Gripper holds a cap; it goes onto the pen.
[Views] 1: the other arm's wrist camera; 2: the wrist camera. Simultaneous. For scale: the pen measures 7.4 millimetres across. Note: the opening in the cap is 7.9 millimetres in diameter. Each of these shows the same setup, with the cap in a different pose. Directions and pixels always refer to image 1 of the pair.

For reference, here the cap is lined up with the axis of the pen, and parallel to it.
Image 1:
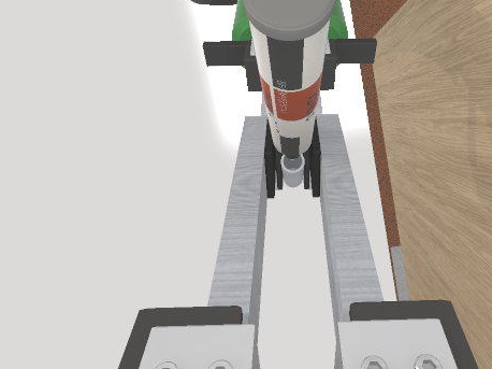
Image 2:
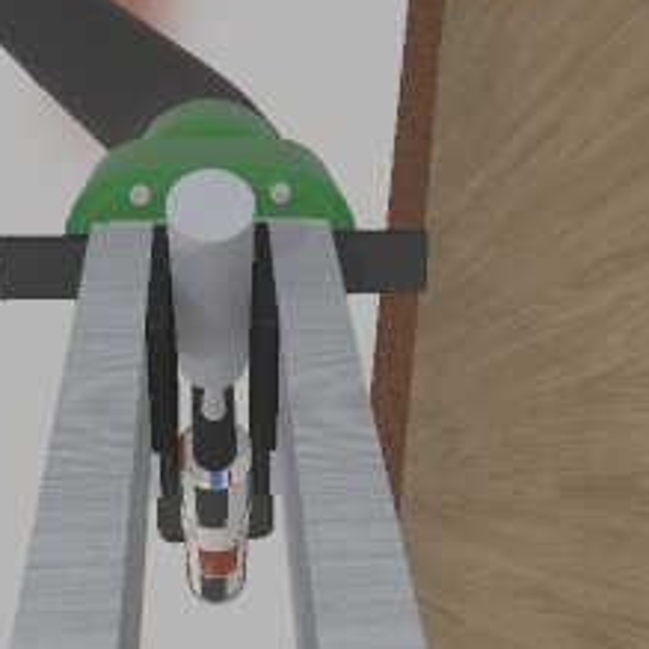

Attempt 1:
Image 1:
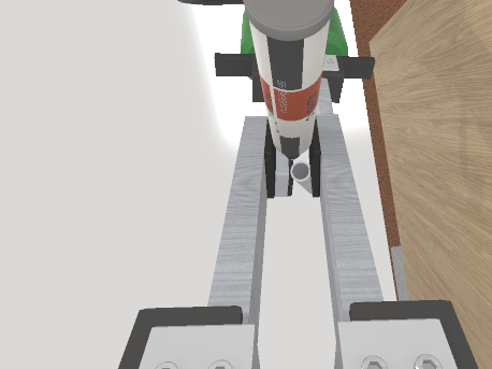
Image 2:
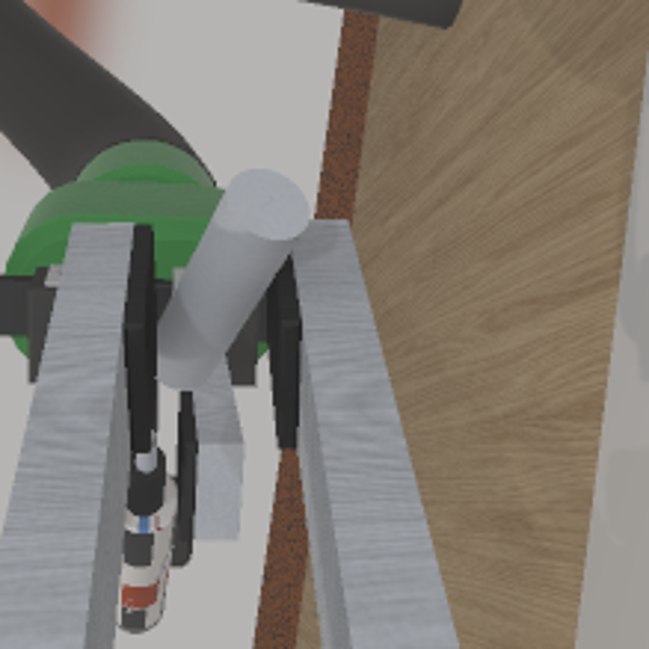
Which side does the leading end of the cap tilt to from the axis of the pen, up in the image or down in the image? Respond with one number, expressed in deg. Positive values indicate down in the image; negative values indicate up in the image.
-1
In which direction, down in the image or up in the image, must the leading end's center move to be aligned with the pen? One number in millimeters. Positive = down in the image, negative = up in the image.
0.0

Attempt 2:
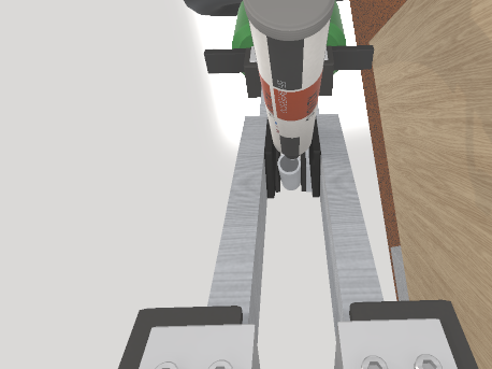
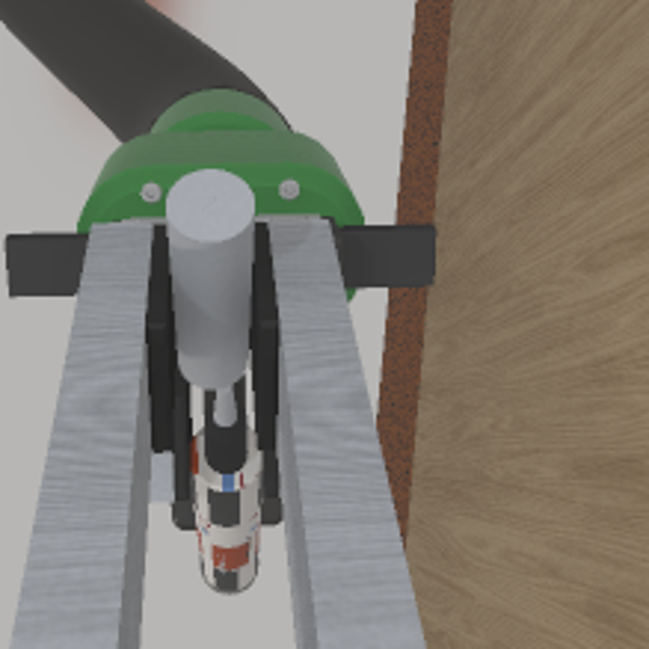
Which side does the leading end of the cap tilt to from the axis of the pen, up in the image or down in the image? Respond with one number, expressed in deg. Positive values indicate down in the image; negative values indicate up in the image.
-2
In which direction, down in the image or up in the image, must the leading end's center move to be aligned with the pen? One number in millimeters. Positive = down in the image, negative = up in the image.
0.1
